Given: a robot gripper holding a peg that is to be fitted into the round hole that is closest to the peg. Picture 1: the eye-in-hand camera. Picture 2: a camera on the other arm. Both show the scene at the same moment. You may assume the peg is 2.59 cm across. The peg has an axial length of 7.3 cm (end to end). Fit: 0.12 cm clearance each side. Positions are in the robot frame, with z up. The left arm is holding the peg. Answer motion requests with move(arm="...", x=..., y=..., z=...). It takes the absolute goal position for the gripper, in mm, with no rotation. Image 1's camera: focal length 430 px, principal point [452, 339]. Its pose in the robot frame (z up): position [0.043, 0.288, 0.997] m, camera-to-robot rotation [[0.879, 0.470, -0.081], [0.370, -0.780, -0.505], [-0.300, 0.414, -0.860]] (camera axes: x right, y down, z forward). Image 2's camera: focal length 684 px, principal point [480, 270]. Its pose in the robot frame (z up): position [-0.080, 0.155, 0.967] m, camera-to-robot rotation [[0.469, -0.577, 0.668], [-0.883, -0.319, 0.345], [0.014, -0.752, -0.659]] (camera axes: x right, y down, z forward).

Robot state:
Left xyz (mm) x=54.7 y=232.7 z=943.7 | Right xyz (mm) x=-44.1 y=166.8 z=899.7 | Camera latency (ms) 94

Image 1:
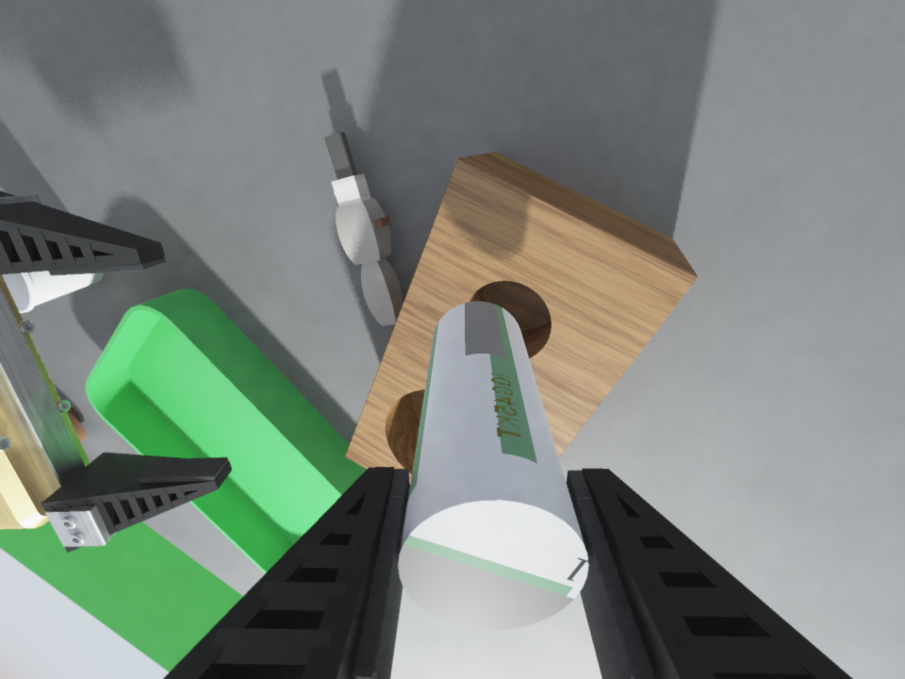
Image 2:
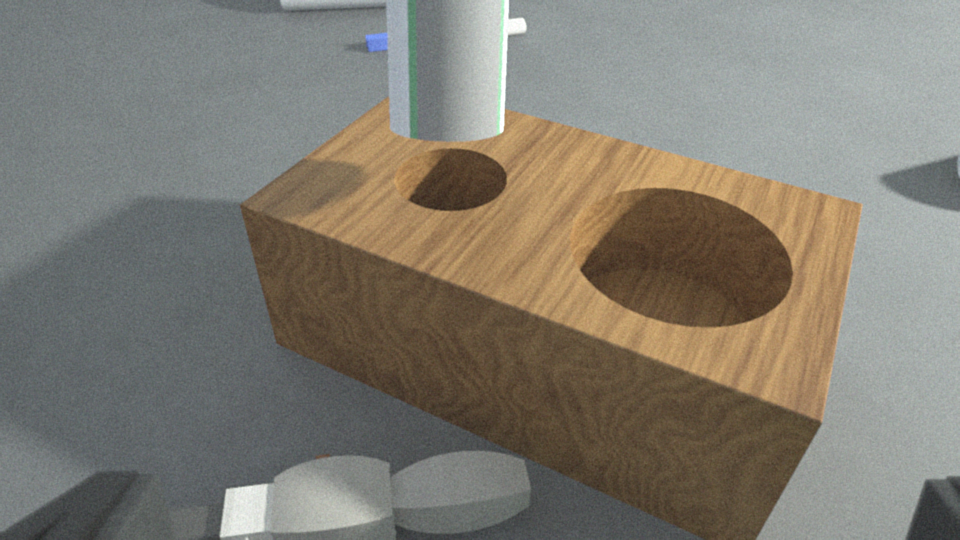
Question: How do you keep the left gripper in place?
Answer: move(arm="left", x=54.7, y=232.7, z=943.7)
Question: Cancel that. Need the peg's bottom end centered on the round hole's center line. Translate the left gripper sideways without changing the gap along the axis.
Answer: move(arm="left", x=59.6, y=234.6, z=943.7)
